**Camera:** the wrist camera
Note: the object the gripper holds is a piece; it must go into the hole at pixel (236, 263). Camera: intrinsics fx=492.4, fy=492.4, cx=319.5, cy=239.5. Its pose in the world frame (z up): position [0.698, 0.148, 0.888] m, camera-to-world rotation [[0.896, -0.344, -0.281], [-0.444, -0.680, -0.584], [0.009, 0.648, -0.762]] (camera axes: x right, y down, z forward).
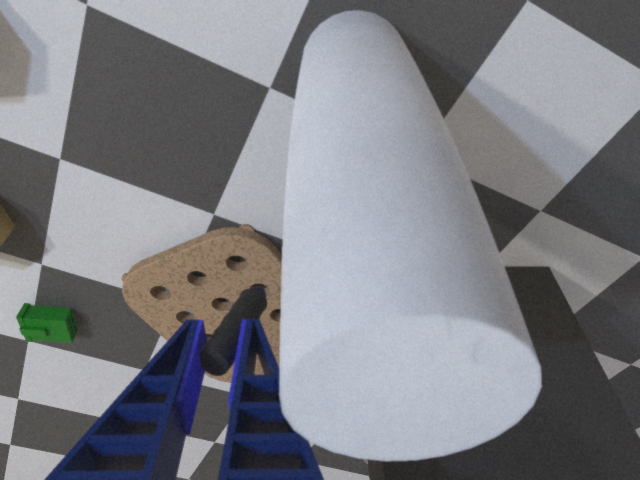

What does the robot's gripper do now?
Tilt the piece's tail end 17 deg right and 8 deg away from the camera, pivoting on its leading end. Move the piece 8.8 mm left. Then guide it straight in.
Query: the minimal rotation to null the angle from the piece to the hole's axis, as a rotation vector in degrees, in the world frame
[17, 9, 0]
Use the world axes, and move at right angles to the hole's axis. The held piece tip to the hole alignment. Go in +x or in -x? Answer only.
-x
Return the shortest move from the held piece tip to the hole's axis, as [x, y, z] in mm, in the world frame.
[-7.0, 5.2, 0.0]
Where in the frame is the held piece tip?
[259, 291]
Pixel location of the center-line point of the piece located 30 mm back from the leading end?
[220, 352]
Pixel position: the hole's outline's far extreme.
[235, 271]
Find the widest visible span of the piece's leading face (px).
13 px
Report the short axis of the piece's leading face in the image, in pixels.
10 px
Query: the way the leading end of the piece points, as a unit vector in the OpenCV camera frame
[0.25, -0.47, 0.85]
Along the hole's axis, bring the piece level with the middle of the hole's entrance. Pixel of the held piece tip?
[262, 266]
